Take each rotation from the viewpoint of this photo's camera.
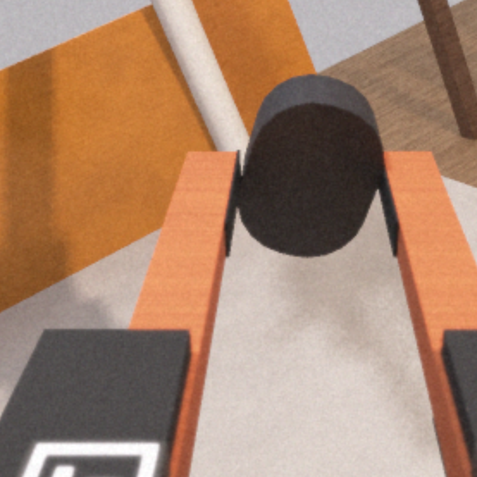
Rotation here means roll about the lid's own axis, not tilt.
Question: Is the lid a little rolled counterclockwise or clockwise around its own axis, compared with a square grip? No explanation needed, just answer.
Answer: clockwise
